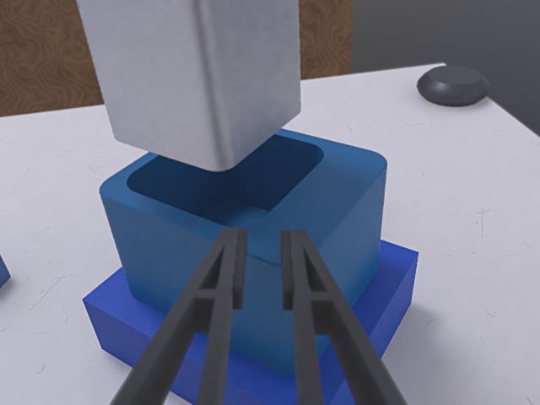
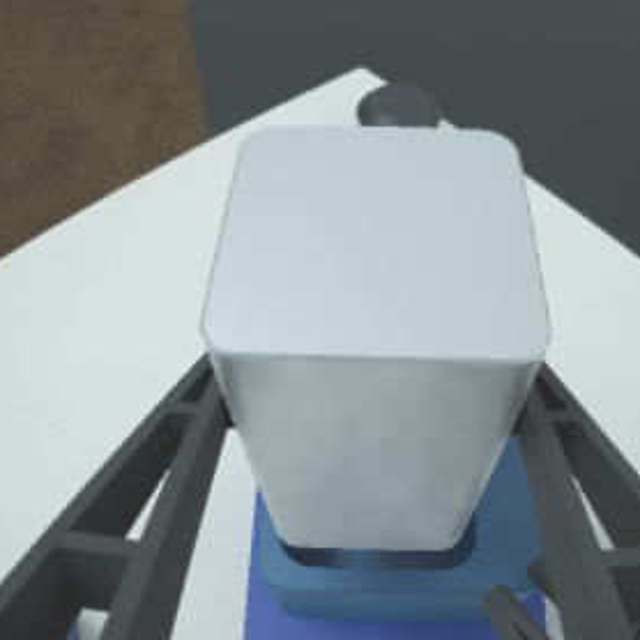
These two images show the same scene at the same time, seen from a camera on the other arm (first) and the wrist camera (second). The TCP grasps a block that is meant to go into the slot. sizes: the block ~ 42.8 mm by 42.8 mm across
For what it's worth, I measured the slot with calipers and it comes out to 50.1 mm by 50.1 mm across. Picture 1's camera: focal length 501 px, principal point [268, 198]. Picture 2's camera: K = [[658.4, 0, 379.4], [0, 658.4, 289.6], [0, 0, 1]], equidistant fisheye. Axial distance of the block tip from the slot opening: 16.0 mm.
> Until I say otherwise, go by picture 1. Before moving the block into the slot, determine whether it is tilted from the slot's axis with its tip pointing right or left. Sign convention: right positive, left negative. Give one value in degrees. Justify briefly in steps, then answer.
Tip at [209, 123]
30 mm back along its center line: [195, 21]
If it were straight, that would be at [195, 21]
The difference has a component of 0.6 px left
At about 3.8 px/mm, that's 0.6 / 3.8 = 0.2 mm
Its back end leans asin(0.2 / 30) = 0° that way
Final answer: 0
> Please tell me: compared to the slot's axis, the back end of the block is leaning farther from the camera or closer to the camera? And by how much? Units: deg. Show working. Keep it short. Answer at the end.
If it were straight, the block would be seen about 64° from end-on
It's seen about 63° from end-on
Its back end leans 64 - 63 = 1° closer to the camera, so its tip points farther from the camera
Final answer: closer, 1 deg
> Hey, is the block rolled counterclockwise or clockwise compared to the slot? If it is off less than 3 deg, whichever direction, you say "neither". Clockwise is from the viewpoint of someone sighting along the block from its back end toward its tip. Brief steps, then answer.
Across its tip, its midline runs from [158, 109] to [268, 138]
Matched to the slot, that would run from [158, 109] to [268, 138]
So it's rolled about 0°
Final answer: neither
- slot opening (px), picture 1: [227, 166]
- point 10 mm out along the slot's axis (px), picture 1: [223, 138]
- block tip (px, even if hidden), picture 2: [370, 464]
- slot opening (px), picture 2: [378, 477]
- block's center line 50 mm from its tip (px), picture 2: [374, 353]
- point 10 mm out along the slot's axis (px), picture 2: [379, 463]
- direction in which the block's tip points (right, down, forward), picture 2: [-0.02, 0.61, 0.79]
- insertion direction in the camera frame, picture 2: [-0.02, 0.61, 0.79]
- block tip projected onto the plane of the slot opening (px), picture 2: [370, 487]
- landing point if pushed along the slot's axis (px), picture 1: [216, 168]
